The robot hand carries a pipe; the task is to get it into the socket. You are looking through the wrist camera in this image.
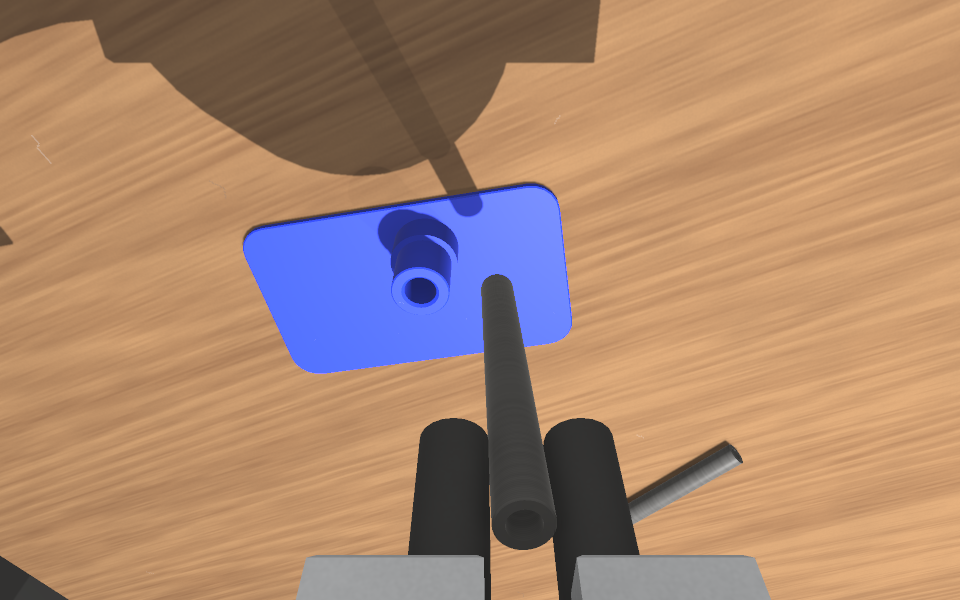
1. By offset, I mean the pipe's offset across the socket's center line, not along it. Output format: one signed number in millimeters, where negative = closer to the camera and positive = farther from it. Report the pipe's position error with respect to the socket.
-9.8

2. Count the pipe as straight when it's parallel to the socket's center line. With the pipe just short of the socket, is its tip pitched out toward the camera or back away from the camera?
Back away from the camera

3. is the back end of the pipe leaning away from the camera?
no

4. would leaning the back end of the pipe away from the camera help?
yes

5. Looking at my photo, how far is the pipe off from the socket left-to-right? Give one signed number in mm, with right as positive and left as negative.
+23.1 mm

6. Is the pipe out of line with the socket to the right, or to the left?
right

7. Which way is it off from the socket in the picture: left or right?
Right
